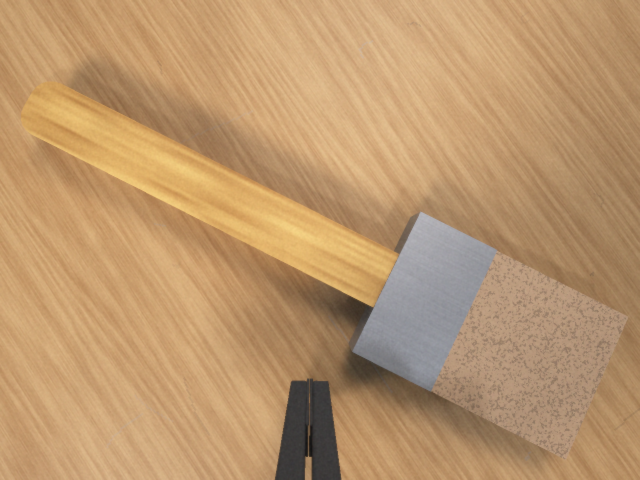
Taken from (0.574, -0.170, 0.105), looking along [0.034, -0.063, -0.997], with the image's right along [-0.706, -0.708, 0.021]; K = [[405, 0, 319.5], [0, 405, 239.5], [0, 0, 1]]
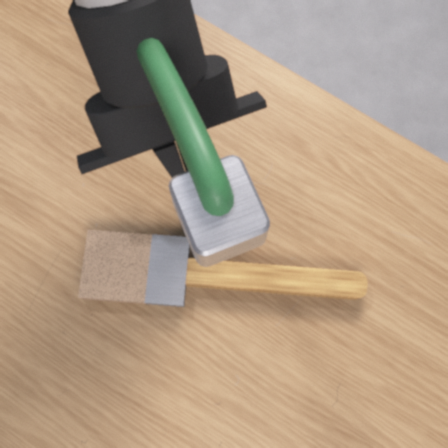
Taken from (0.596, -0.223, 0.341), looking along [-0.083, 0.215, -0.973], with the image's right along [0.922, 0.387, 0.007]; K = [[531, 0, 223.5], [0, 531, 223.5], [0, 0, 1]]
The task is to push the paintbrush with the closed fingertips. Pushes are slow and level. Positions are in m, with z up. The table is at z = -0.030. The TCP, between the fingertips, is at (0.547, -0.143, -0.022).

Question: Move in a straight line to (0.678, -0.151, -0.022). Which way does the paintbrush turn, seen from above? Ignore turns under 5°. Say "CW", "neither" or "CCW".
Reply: CW
